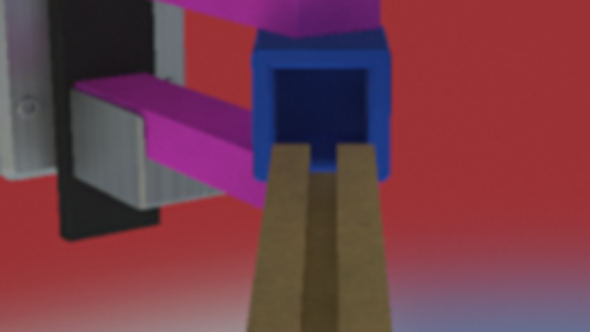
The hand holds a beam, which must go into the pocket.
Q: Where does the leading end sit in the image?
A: x=323, y=192
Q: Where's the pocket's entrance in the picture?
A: x=321, y=115
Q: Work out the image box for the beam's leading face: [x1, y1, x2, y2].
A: [272, 144, 374, 240]
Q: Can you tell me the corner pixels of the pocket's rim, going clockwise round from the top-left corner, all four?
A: x=273, y=68, x=369, y=68, x=369, y=162, x=274, y=162
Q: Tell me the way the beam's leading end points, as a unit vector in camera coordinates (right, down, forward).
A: [-0.03, -0.30, 0.95]
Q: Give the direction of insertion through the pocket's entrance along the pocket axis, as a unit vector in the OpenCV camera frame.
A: [-0.04, -0.26, 0.96]
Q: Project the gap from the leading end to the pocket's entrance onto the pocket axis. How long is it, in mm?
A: Unclear when looking along the axis: probably 9 to 34 mm. A look from the side would help.
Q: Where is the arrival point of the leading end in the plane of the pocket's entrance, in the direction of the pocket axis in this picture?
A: x=322, y=149
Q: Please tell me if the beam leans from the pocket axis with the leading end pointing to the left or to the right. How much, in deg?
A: 1° right
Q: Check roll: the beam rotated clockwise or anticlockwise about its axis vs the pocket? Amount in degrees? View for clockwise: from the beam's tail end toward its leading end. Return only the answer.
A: 0°
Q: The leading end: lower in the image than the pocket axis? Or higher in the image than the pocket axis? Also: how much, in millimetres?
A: 5.7 mm lower
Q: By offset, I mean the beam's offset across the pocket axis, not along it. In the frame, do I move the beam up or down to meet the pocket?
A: up
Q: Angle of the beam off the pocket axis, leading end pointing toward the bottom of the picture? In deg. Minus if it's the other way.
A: -2
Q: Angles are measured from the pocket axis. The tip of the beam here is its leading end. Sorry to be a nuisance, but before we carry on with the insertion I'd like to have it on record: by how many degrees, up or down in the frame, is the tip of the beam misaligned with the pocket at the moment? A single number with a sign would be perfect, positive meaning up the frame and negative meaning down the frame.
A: +2°
